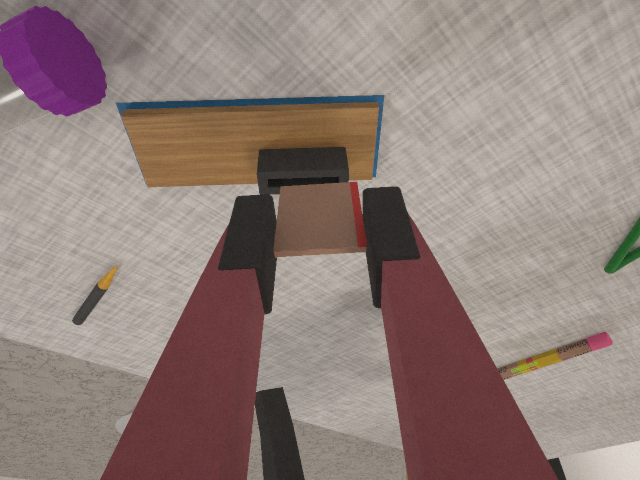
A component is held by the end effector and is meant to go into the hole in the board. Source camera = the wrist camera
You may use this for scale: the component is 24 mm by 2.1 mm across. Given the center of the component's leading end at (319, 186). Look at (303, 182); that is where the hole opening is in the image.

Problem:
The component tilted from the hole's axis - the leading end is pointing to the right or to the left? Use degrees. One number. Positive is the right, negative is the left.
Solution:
2
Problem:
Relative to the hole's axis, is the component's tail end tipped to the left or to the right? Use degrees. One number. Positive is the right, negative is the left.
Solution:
-2
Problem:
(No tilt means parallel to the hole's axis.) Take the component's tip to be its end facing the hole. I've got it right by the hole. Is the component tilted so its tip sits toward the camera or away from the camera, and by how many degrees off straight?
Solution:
Tip away from the camera, 7°
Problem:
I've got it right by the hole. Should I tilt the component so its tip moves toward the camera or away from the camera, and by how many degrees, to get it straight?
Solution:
Tip toward the camera, 7°
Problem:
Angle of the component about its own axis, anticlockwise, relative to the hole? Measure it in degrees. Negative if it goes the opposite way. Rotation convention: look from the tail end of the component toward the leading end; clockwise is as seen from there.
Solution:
3
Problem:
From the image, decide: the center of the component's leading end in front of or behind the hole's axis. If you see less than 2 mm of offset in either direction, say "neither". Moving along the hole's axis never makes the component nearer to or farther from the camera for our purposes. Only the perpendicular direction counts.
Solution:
In front
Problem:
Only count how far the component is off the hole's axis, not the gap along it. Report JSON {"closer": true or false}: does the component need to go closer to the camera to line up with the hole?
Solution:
{"closer": false}
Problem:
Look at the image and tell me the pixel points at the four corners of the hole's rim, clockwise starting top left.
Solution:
(266, 179), (339, 177), (339, 185), (267, 187)
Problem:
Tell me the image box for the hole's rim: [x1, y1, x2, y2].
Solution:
[266, 177, 339, 187]
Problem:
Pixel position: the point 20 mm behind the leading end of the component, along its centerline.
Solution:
(319, 224)
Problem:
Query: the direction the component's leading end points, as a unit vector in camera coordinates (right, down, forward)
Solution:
[-0.01, -0.62, 0.78]
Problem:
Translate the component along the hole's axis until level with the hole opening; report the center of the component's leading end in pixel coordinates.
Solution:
(317, 159)
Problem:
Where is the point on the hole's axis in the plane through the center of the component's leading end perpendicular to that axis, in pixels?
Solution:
(304, 210)
